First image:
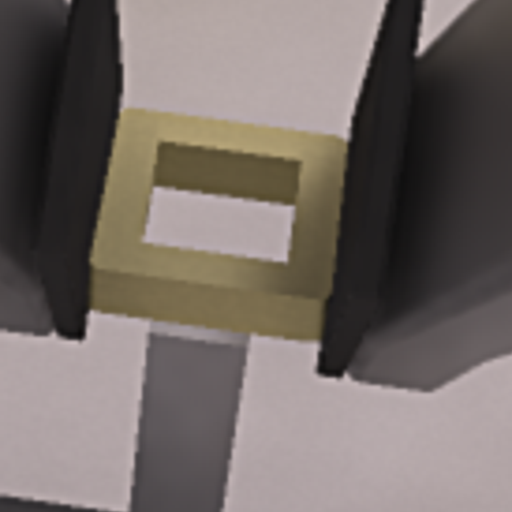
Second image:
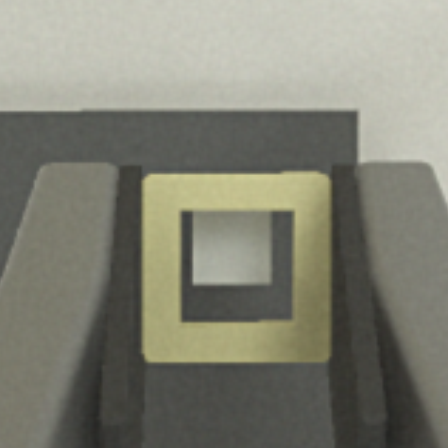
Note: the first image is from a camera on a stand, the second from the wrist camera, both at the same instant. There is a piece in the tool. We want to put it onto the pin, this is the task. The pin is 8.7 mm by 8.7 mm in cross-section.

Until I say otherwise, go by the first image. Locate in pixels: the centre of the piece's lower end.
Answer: (216, 246)
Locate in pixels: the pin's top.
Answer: (204, 303)
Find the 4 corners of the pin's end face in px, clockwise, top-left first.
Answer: (160, 261), (258, 275), (248, 347), (148, 332)
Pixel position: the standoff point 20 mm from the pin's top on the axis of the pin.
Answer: (226, 134)
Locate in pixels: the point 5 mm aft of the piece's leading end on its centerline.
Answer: (221, 203)
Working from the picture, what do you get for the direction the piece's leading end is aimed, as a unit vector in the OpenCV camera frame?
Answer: [-0.05, 0.64, 0.76]
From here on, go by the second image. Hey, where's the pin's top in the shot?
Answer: (231, 245)
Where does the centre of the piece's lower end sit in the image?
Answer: (236, 264)
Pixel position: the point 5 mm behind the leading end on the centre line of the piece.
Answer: (236, 268)
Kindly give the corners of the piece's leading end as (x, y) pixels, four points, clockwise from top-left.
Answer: (145, 173), (326, 173), (327, 355), (146, 356)
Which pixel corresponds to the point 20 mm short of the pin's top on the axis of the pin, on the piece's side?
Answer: (233, 256)
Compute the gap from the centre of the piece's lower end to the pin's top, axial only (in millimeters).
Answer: 9
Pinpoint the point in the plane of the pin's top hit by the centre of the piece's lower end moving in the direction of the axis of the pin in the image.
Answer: (235, 259)
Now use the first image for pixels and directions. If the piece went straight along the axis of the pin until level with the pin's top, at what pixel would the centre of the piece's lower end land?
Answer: (206, 317)
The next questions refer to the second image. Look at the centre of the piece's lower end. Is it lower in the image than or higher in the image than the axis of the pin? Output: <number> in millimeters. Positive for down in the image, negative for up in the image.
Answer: 2
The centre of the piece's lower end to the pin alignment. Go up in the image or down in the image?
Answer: Up
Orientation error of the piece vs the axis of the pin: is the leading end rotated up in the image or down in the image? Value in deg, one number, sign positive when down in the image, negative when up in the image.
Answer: 0.0
